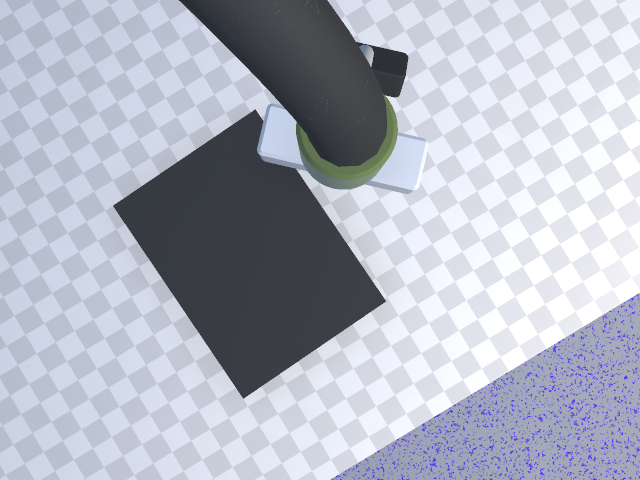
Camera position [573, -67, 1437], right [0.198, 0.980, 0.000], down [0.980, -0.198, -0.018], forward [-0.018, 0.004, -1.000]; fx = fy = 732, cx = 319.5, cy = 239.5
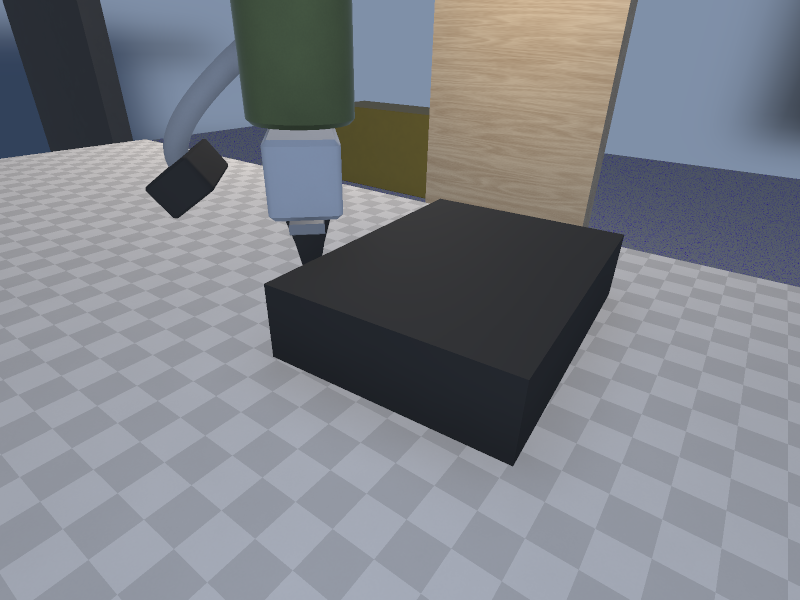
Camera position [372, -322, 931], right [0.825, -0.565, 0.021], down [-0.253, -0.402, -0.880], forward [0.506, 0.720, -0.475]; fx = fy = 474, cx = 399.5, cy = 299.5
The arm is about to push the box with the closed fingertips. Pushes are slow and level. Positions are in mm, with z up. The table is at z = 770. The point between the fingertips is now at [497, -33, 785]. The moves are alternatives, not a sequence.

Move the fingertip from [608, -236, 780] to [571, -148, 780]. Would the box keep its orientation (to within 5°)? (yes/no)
yes

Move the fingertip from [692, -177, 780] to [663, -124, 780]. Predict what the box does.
It slides, and turns counterclockwise by about 15° (seen from above).

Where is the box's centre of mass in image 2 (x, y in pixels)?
[465, 290]

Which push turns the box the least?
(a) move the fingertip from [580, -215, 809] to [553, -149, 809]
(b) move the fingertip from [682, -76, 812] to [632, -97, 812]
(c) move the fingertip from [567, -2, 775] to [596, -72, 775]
(b)
